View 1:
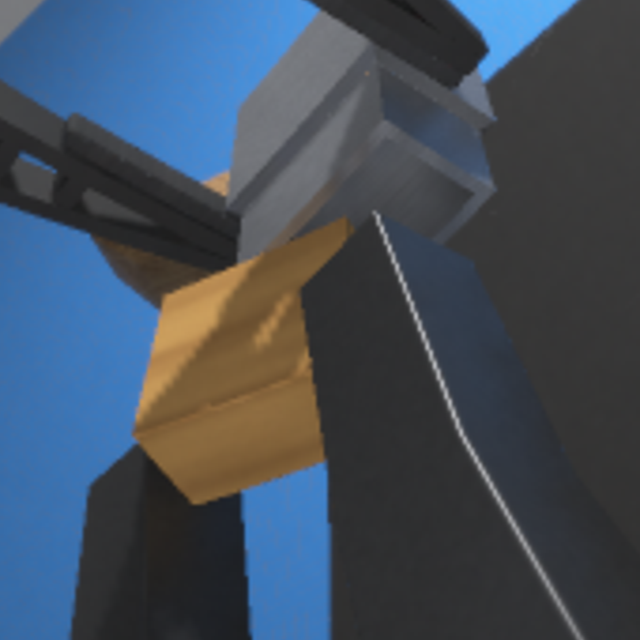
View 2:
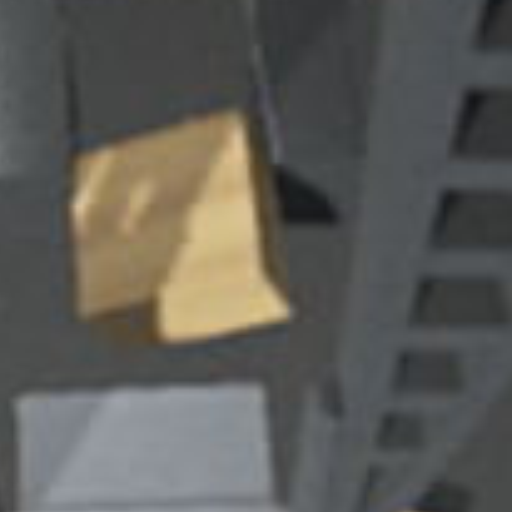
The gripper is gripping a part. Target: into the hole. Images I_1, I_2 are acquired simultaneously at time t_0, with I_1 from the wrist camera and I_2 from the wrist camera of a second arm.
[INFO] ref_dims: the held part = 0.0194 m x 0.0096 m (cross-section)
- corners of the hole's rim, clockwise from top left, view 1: (385, 136), (475, 193), (341, 329), (254, 277)
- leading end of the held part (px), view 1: (278, 292)

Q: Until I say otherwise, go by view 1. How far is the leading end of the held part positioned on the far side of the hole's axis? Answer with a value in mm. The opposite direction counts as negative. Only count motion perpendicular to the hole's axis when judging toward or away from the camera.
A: 0.2

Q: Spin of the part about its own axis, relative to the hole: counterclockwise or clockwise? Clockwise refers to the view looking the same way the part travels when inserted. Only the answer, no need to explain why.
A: clockwise
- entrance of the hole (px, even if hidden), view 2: (141, 420)
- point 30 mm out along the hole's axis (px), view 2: (125, 186)
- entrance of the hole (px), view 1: (363, 238)

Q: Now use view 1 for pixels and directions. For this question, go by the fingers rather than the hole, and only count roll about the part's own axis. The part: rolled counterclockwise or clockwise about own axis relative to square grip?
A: clockwise
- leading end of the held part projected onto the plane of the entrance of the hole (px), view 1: (281, 242)
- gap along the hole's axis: 8.6 mm
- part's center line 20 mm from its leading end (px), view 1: (266, 435)
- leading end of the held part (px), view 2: (187, 316)
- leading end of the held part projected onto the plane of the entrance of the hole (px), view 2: (193, 391)

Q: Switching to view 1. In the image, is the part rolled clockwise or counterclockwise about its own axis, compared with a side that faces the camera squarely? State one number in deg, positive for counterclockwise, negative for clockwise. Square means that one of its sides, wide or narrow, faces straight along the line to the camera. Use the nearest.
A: 33
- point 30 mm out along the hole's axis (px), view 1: (374, 443)
